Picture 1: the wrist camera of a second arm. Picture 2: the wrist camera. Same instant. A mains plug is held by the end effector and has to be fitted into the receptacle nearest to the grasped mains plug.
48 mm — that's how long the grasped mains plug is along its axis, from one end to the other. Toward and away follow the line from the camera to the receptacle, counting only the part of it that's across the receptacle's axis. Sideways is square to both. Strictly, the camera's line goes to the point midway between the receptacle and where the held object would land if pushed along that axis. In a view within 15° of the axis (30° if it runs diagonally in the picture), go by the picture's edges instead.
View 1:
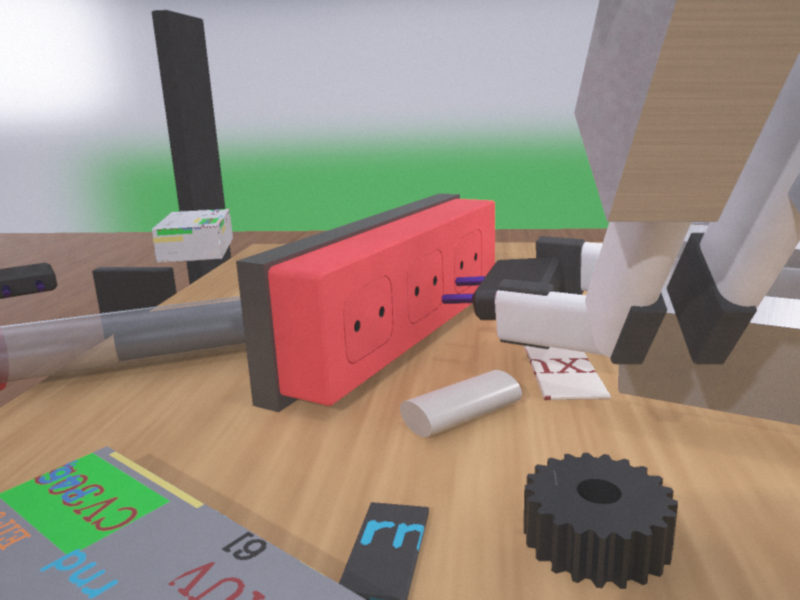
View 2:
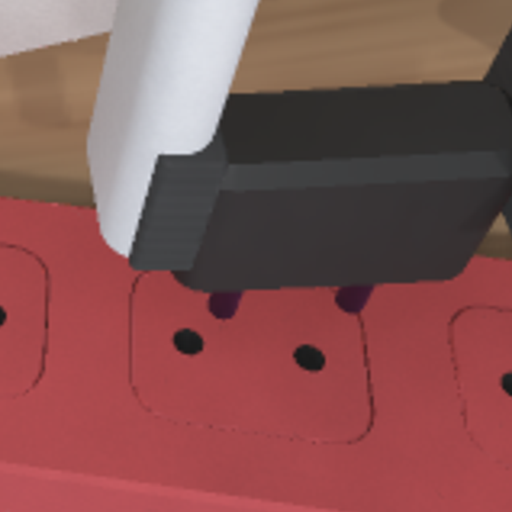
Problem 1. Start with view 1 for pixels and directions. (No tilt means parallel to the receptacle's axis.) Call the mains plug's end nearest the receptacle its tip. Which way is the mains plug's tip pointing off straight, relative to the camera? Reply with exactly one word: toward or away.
toward
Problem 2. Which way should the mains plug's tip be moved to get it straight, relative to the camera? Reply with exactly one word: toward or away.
away
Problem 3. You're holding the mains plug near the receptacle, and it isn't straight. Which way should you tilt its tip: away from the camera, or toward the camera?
away
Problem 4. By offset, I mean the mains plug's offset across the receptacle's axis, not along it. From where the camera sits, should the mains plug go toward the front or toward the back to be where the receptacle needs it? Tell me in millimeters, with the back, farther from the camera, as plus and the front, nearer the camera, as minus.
+2.2 mm
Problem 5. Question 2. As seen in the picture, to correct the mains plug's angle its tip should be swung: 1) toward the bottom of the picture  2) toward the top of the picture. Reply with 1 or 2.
2
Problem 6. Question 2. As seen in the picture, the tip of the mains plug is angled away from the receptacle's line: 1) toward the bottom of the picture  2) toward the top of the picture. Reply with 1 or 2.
1
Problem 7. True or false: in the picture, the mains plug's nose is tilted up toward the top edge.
False
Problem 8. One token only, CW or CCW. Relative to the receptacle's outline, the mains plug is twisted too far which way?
CCW
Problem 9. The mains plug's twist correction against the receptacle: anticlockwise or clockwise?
The twist correction is clockwise.
